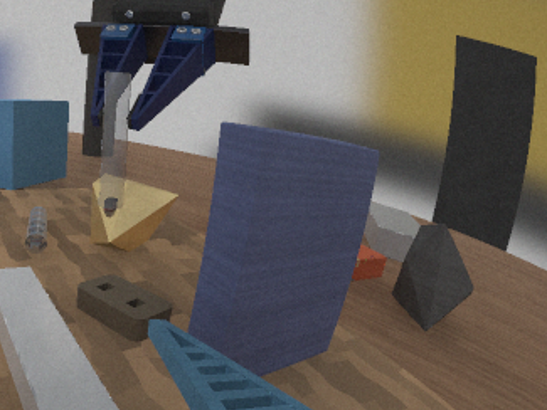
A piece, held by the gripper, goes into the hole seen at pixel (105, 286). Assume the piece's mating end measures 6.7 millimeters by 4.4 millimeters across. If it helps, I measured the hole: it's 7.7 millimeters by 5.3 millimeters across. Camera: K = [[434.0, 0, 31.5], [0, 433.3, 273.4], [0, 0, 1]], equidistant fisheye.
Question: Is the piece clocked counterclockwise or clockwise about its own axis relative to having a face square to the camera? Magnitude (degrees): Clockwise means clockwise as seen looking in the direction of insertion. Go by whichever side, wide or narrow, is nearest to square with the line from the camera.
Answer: Hard to tell from this view: probably between 66° clockwise and 8° clockwise. I'd look again from closer, or from another side.
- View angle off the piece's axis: 72°
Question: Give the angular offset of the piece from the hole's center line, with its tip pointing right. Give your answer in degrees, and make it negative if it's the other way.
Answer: 0
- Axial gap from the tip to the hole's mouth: 24.1 mm
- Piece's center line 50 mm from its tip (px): [116, 115]
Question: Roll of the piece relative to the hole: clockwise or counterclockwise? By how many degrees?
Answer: Can't tell exactly from this view: somewhere between 3° counterclockwise and 61° counterclockwise. I'd look again from closer, or from another side.
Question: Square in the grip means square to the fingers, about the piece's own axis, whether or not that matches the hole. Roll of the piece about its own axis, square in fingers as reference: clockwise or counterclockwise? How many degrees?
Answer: Can't tell exactly from this view: somewhere between 31° clockwise and 27° counterclockwise. A closer look or another angle would help.
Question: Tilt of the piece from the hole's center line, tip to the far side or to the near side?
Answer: Far side
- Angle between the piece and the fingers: 57°
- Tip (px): [109, 216]
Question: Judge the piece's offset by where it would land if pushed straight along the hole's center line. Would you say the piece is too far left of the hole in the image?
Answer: Yes
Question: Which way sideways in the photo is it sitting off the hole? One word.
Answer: left
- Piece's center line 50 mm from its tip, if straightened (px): [117, 115]
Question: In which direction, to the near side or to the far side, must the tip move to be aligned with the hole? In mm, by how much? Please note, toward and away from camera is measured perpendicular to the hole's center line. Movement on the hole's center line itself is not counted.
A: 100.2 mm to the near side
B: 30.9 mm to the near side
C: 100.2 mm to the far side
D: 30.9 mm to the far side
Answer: B
